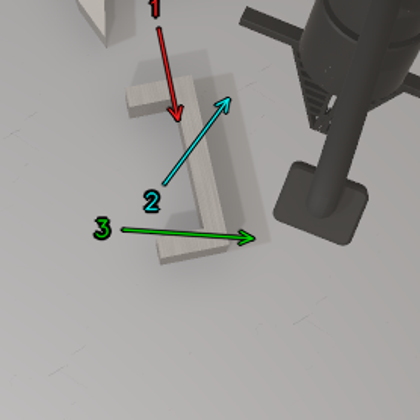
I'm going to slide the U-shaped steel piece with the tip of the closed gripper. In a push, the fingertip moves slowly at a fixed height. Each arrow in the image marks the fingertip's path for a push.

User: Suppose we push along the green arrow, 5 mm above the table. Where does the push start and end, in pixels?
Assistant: From (123, 229) to (252, 238)

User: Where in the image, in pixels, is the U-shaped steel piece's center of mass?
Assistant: (187, 167)

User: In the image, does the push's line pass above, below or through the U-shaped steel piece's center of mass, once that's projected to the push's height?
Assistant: Below it

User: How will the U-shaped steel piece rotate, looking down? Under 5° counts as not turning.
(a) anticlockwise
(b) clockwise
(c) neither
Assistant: a
